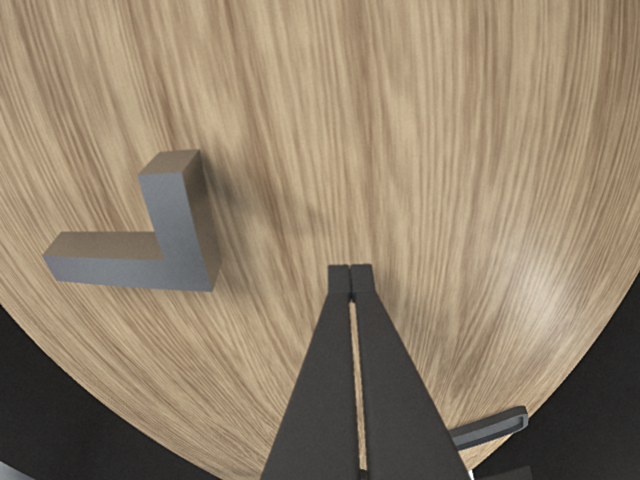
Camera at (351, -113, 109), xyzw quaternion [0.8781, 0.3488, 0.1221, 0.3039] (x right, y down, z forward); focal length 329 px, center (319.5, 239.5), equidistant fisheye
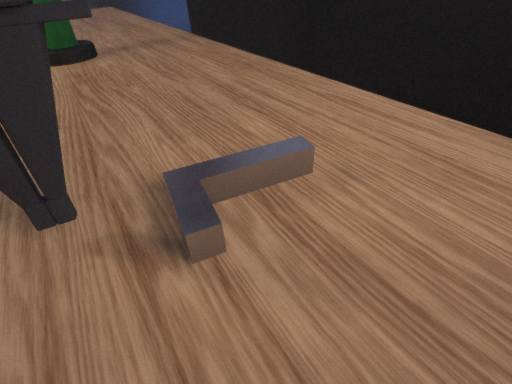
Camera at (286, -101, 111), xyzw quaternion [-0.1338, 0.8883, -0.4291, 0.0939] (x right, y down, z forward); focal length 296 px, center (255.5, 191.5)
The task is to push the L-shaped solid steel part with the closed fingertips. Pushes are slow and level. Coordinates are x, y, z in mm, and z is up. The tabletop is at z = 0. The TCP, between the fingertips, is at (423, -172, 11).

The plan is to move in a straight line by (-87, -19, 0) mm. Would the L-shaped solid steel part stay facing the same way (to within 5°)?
No.
